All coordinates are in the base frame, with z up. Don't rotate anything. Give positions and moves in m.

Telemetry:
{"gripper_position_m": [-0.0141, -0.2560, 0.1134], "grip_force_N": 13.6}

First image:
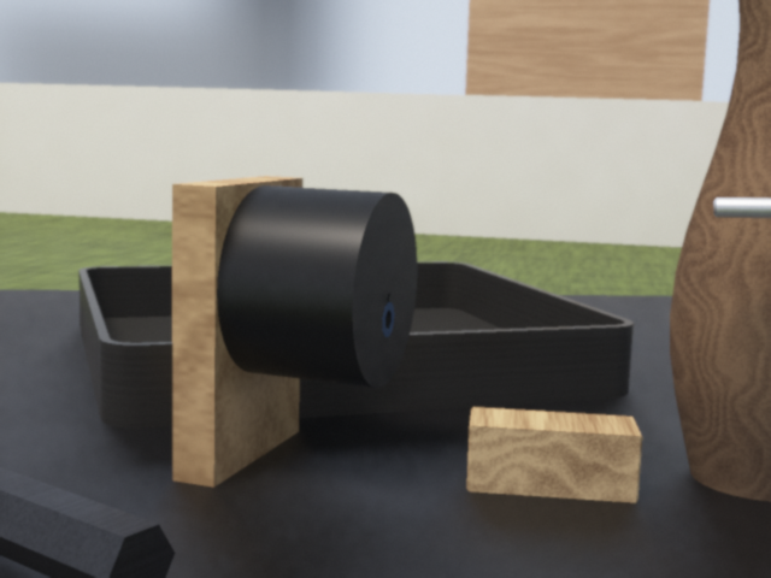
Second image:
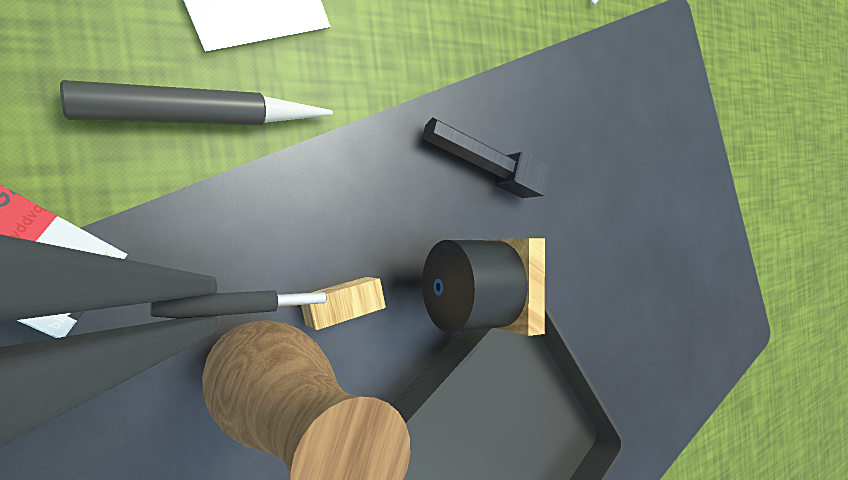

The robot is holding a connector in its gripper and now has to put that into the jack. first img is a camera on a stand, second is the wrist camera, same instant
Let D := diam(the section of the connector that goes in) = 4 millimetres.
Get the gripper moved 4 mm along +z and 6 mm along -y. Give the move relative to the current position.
[0.0000, -0.0060, 0.0040]
